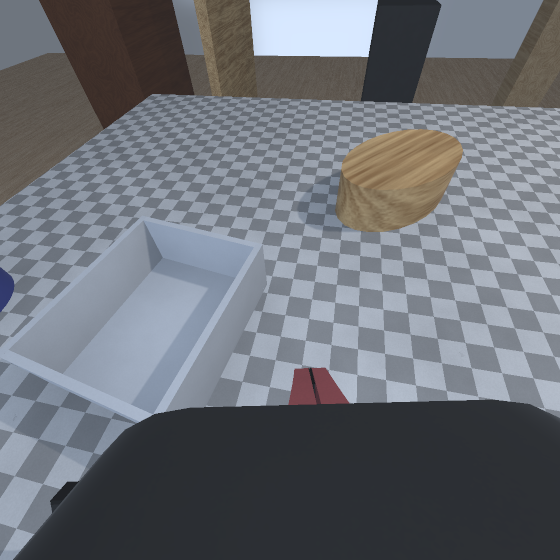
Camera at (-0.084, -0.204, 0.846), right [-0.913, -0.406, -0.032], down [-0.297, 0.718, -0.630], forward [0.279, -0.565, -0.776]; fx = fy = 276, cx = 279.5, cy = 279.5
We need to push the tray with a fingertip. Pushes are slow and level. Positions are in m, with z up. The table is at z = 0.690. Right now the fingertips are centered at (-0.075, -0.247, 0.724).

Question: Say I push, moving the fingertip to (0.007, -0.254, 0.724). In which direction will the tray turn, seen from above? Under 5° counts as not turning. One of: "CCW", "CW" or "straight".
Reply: straight

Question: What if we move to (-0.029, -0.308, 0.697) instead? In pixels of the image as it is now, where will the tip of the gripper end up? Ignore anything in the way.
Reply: (274, 284)

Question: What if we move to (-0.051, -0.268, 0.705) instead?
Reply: (280, 339)

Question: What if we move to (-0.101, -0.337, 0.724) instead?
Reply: (401, 256)
